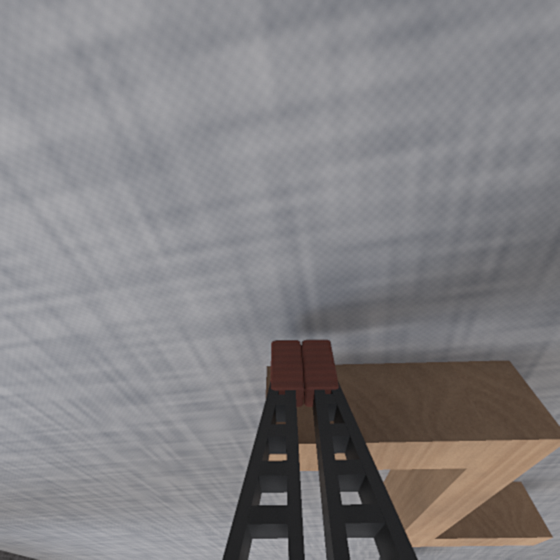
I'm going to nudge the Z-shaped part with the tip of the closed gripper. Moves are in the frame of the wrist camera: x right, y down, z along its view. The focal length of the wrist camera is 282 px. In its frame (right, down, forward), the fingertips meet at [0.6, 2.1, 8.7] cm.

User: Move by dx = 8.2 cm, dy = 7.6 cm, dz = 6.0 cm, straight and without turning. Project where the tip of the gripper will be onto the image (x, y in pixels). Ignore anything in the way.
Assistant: [448, 467]

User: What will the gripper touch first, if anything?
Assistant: The Z-shaped part

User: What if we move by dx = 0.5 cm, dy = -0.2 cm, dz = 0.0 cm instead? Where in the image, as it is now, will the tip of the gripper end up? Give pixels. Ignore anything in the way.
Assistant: [317, 343]

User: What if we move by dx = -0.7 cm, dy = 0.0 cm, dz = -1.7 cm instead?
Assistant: [276, 365]

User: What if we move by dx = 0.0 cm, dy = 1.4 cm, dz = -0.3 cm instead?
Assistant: [301, 399]
